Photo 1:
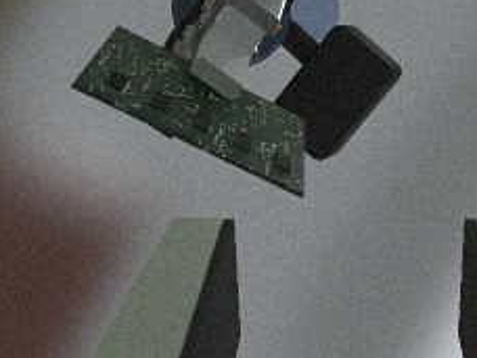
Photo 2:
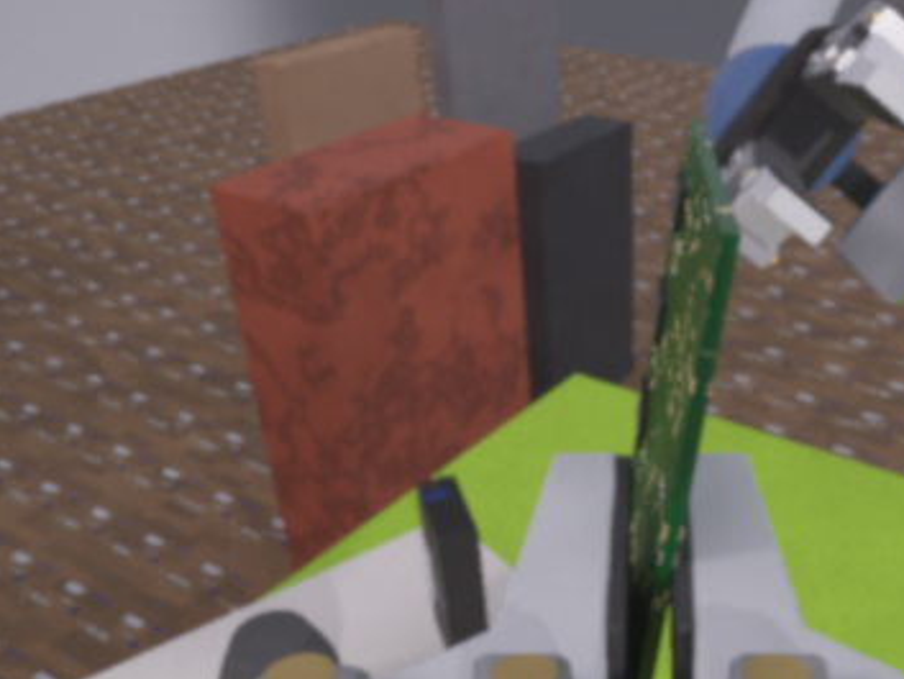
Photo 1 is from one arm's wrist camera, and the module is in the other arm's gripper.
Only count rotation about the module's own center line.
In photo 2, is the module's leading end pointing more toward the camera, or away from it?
away

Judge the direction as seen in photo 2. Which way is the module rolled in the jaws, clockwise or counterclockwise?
clockwise

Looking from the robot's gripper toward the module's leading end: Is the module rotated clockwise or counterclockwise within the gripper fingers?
clockwise
